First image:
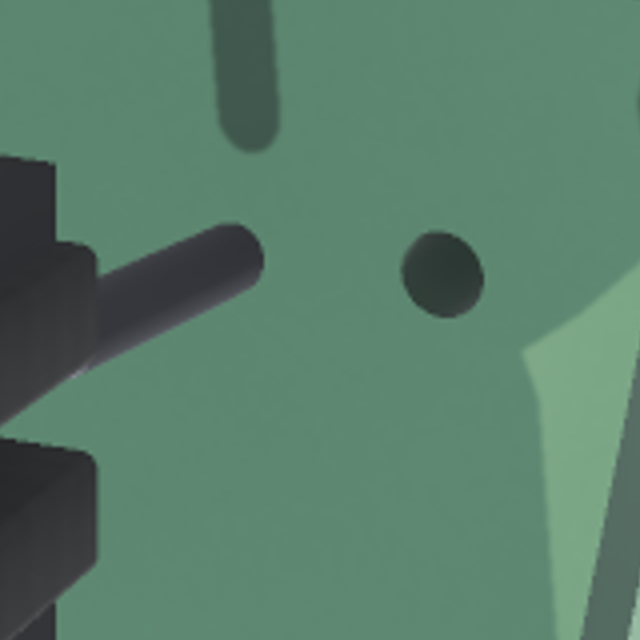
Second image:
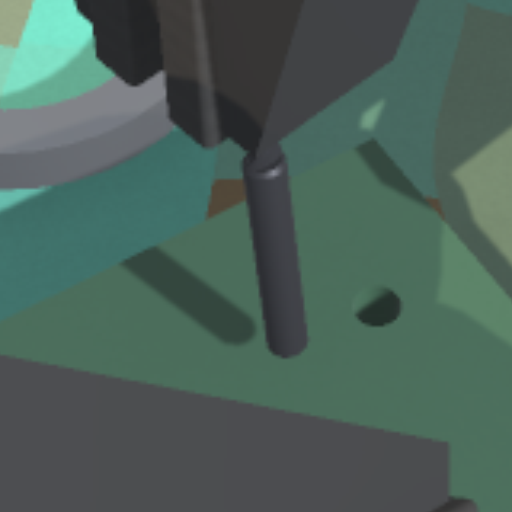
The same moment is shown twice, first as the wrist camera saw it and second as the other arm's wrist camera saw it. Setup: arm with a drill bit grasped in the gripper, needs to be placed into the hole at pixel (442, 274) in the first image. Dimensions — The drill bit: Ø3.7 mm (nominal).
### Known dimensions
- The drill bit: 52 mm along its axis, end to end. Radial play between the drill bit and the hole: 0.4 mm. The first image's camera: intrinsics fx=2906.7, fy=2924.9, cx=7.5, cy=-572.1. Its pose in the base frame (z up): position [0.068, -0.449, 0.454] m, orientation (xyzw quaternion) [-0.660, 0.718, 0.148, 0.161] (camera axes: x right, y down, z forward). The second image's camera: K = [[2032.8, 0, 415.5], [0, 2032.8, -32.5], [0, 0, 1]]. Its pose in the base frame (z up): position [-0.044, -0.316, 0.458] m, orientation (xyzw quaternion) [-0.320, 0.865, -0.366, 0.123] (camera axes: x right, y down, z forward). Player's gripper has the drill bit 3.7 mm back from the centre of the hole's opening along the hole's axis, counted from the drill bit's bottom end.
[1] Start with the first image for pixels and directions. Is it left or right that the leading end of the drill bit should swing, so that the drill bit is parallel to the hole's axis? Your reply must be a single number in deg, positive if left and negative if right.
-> -0.2
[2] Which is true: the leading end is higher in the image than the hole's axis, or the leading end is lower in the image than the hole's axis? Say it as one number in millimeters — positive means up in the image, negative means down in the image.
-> 0.6
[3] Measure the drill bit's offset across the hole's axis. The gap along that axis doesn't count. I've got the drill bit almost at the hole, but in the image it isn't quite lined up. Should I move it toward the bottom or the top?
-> bottom
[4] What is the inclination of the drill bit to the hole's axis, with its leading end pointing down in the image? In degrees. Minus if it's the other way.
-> 5.2
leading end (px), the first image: [234, 256]
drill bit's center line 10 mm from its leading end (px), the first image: [163, 289]
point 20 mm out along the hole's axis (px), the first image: [316, 387]
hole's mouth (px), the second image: [376, 306]
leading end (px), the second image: [287, 343]
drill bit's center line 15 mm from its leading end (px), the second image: [272, 229]
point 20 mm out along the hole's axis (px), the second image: [378, 165]
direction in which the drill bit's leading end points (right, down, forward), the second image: [0.04, 0.76, 0.65]
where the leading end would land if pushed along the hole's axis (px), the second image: [288, 368]
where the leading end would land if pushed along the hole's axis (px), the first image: [258, 239]
